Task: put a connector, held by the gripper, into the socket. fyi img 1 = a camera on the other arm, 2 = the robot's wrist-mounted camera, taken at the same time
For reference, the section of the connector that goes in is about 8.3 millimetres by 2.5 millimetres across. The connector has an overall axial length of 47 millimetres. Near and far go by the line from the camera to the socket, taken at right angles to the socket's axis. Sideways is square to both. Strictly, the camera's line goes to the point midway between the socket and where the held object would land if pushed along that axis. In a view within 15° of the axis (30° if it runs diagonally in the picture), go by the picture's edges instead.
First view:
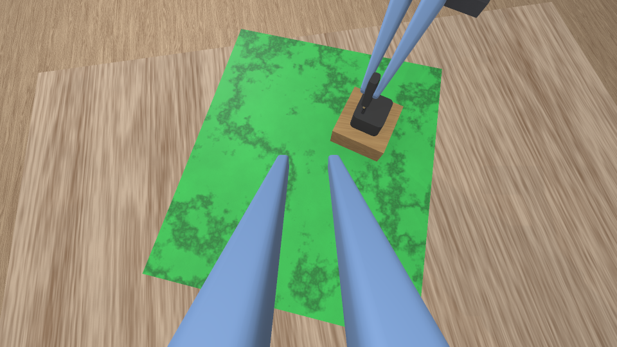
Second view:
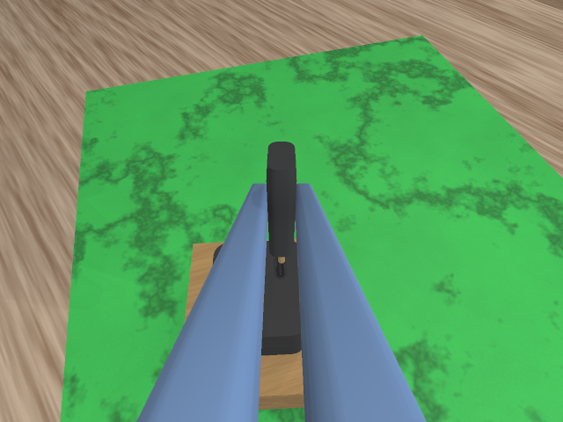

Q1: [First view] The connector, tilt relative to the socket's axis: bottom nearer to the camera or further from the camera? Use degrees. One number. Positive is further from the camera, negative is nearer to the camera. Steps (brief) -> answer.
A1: If it were straight, the connector would be seen about 35° from end-on
It's seen about 31° from end-on
Its back end leans 35 - 31 = 4° nearer to the camera, so its bottom points further from the camera
Answer: 4

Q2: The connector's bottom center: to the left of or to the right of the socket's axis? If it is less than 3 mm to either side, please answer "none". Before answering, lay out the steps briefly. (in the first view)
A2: Bottom at (365, 105), socket at (363, 110)
Gap along the axis ≈ 9.6 mm
Pushed straight in, it lands at (363, 110)
Its miss has a component of 0.6 px to the left
Scale that way ≈ 0.93 px/mm
Offset = 0.6 / 0.93 = 0.6 mm
Answer: none
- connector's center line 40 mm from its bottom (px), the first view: (373, 82)
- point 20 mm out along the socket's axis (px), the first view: (368, 99)
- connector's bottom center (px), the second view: (281, 253)
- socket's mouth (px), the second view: (280, 266)
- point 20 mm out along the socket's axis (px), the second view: (278, 238)
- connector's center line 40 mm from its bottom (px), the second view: (281, 173)
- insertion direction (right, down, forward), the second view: [0.02, 0.60, 0.80]
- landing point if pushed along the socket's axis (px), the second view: (281, 266)

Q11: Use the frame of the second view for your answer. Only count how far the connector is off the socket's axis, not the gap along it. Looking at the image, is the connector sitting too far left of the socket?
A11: No

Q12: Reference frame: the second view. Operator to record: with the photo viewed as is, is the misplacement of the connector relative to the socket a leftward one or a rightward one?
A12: Rightward
